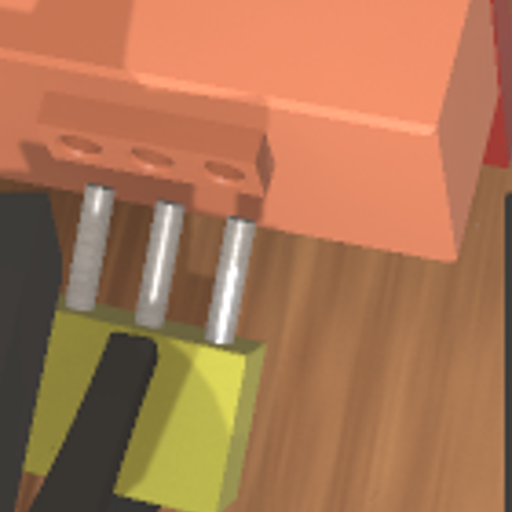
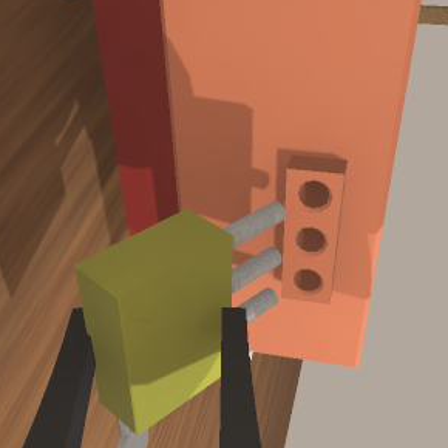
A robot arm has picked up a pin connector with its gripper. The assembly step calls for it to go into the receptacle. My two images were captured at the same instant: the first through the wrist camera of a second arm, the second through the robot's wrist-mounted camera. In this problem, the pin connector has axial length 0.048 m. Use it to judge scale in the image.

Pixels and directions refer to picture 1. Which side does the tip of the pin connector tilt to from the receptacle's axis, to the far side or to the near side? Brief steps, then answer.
If it were straight, the pin connector would be seen about 68° from end-on
It's seen about 99° from end-on
Its back end leans 99 - 68 = 31° to the far side, so its tip points to the near side
=> Near side

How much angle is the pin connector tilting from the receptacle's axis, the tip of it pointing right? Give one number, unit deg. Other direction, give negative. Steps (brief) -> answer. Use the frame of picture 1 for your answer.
Tip at (171, 203)
30 mm back along its center line: (138, 380)
If it were straight, that would be at (118, 372)
The difference has a component of 22.9 px right
At about 6.3 px/mm, that's 22.9 / 6.3 = 3.6 mm
Its back end leans asin(3.6 / 30) = 7° that way, so its tip points left
=> -7

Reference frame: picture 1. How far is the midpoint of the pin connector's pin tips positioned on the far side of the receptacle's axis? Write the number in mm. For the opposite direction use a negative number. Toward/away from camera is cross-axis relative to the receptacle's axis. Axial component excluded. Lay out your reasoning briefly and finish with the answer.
Picture 1: tip at (171, 203), receptacle at (151, 160)
Picture 2: tip at (274, 256), receptacle at (309, 241)
Let g be the gap along the axis, d the offset away from picture 1's camera, and s the offset to the right in picture 1
s ≈ 5.0 mm
In picture 1 it looks 5.6 mm out along the axis: 0.92 g + 0.39 d = 5.6
In picture 2 it looks -7.2 mm across the axis (right is positive): -0.98 d - 0.17 s = -7.2
Solving: g = 3.3 mm, d = 6.5 mm
=> 6.5
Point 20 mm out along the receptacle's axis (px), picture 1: (115, 273)
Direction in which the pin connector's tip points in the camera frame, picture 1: [0.21, -0.96, -0.17]
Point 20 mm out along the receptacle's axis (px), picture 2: (295, 297)
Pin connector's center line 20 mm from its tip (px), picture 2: (212, 293)
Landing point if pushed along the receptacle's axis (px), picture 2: (276, 247)
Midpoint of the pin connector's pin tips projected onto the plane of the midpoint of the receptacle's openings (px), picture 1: (176, 184)
